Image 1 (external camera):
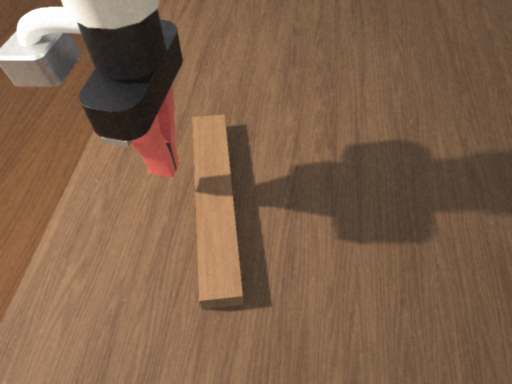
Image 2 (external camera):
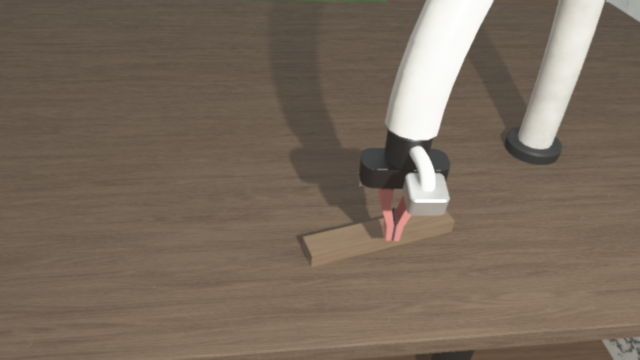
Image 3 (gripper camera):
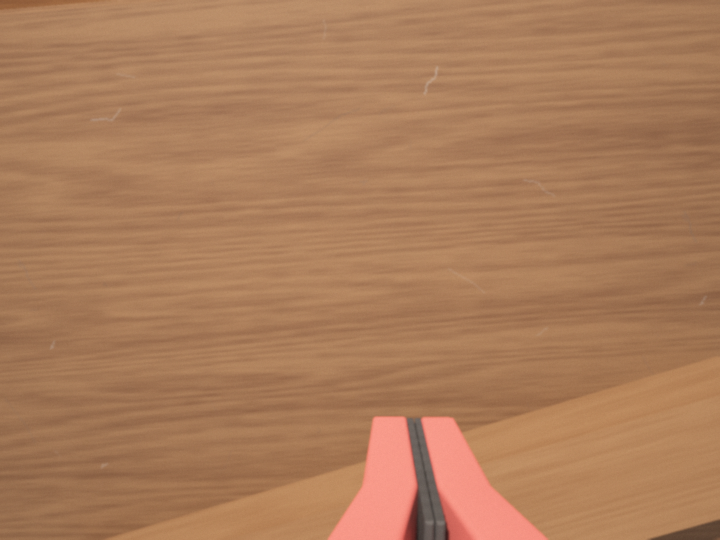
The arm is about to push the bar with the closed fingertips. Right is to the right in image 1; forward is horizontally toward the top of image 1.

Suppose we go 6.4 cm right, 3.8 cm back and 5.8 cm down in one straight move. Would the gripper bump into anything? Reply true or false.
true
